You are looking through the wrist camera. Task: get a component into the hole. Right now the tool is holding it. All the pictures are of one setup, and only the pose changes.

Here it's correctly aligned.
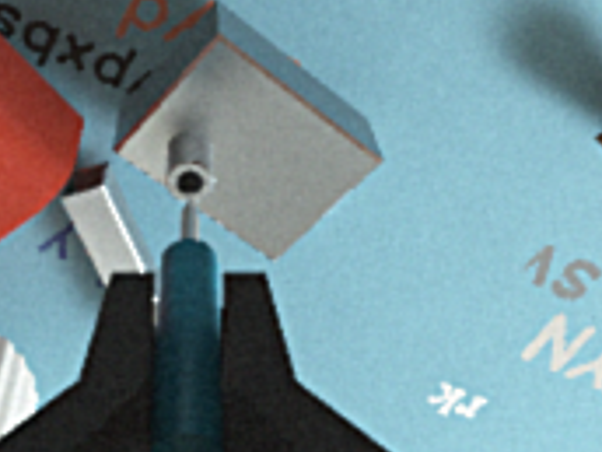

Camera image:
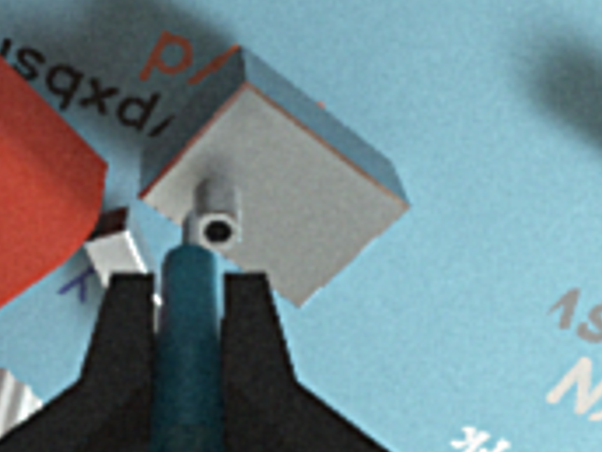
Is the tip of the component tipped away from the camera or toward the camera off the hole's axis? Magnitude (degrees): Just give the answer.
away, 2 degrees
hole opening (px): [217, 232]
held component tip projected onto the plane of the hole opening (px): [190, 209]
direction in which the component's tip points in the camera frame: [0.00, -0.37, 0.93]
